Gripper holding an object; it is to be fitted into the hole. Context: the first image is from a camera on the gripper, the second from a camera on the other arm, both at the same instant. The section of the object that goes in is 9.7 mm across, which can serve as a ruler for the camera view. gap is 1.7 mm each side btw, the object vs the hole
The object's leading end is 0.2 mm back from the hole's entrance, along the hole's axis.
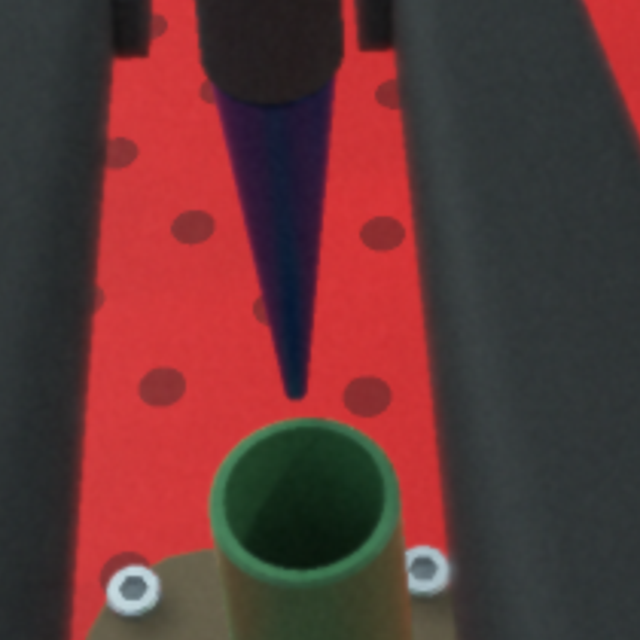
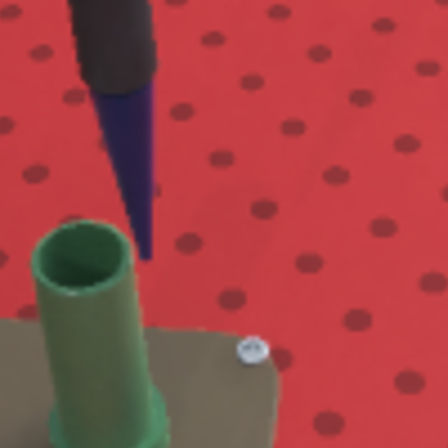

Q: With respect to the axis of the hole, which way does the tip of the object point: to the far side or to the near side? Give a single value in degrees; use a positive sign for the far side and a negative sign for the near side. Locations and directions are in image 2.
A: 2
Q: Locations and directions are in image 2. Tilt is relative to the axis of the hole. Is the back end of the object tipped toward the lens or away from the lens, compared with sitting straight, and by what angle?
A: Toward the lens, 2°
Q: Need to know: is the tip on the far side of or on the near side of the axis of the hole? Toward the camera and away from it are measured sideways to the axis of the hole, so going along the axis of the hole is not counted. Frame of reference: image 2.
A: near side
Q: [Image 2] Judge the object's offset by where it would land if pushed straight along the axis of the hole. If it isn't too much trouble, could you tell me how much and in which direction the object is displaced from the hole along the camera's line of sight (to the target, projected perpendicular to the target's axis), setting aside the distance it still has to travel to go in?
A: 2.4 mm toward the camera
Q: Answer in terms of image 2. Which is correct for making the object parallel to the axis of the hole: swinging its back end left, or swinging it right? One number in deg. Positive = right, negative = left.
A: 1
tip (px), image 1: x=295, y=391
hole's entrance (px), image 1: x=304, y=496
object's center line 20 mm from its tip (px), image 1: x=284, y=228
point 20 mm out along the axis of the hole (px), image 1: x=283, y=331
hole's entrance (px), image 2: x=81, y=255
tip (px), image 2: x=146, y=256
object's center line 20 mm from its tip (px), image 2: x=132, y=164
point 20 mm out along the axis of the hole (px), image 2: x=65, y=160
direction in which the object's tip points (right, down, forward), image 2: [0.05, 0.75, 0.66]
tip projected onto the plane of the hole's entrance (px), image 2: x=146, y=257
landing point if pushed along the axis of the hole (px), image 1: x=296, y=392
